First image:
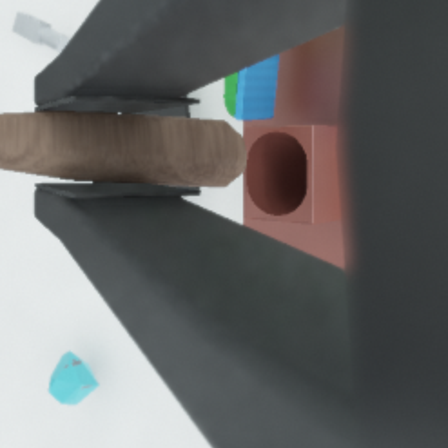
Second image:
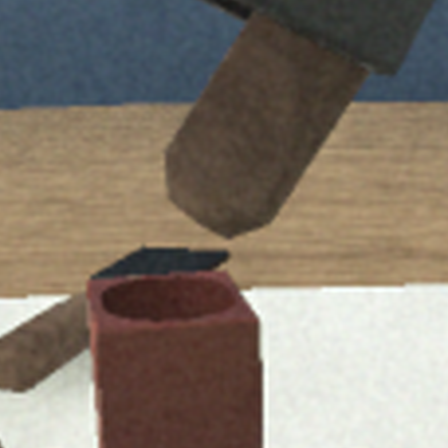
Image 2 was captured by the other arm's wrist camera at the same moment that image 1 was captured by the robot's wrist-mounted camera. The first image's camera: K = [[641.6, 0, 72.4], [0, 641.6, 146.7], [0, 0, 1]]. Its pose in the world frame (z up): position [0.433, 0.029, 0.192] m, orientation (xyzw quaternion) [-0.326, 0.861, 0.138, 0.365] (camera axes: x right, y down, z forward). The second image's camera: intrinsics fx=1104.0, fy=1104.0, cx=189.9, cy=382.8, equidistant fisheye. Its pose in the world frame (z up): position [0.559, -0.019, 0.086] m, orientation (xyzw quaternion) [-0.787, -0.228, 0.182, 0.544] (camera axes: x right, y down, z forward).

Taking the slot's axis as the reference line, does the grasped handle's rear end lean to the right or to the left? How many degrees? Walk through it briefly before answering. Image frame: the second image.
Leading end at (198, 216)
10 mm back along its center line: (246, 142)
If it were straight, that would be at (195, 129)
The difference has a component of 50.5 px to the right
At about 8.99 px/mm, that's 50.5 / 8.99 = 5.6 mm
Its rear end leans asin(5.6 / 10) = 34° that way, so its leading end points to the left
Final answer: Right, 34°
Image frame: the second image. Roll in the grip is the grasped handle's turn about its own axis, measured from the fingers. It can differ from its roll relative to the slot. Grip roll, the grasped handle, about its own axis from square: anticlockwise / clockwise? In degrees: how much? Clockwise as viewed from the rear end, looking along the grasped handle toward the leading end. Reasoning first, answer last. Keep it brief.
Across its leading end, its midline runs from (176, 206) to (219, 226)
Square in the fingers, that would run from (172, 201) to (224, 232)
So it's rolled about 27° anticlockwise
Final answer: Anticlockwise, 27°
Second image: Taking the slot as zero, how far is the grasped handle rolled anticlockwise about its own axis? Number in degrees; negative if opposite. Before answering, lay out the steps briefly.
Across its leading end, its midline runs from (176, 206) to (219, 226)
Matched to the slot, that would run from (172, 201) to (224, 231)
So it's rolled about 26° anticlockwise
Final answer: 26
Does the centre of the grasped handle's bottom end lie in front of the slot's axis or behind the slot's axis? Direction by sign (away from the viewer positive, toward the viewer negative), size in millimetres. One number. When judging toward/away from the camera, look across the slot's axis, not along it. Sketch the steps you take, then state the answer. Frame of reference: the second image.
The second image: leading end at (198, 216), slot at (167, 297)
The first image: leading end at (239, 154), slot at (276, 173)
Let g be the gap along the axis, d the offset away from the second image's camera, and s the offset to the right in the second image
s ≈ 4.0 mm
In the second image it looks 8.9 mm out along the axis: 0.96 g + 0.27 d = 8.9
In the first image it looks -4.8 mm across the axis (down is positive): 0.98 d - 0.2 s = -4.8
Solving: g = 10.4 mm, d = -4.1 mm
Final answer: -4.1
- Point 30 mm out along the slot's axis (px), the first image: (202, 177)
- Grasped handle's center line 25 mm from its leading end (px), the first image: (134, 148)
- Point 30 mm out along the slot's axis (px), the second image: (155, 43)
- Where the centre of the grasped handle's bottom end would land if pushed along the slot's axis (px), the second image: (201, 305)
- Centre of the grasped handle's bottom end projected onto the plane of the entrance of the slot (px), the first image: (262, 154)
